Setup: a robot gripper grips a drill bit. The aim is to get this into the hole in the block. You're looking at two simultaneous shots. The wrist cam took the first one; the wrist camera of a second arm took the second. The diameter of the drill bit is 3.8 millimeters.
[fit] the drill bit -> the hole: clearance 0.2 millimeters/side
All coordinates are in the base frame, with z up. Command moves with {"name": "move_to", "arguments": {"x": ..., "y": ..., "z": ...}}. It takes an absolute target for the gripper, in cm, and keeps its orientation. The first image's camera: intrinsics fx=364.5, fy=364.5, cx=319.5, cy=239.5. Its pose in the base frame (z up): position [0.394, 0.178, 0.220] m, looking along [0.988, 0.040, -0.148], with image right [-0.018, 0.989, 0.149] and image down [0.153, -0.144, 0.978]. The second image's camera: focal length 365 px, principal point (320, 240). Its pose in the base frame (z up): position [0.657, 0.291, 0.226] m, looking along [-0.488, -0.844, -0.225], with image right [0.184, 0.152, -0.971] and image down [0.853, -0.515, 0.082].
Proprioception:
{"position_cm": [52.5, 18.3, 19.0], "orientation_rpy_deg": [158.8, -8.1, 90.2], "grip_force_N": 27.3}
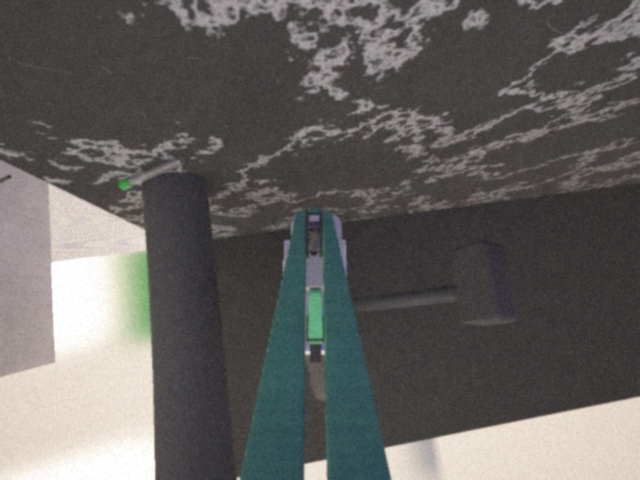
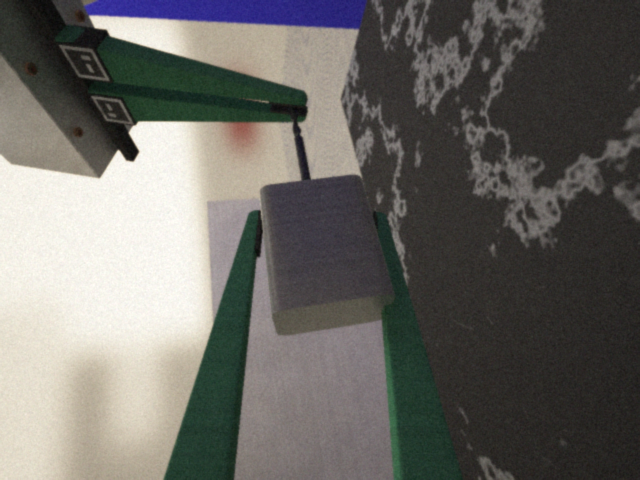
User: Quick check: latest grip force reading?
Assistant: 27.3 N
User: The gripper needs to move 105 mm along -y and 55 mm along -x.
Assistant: {"name": "move_to", "arguments": {"x": 47.0, "y": 7.8, "z": 19.0}}
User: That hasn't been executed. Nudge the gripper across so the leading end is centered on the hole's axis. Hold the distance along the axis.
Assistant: {"name": "move_to", "arguments": {"x": 52.5, "y": 18.3, "z": 19.0}}
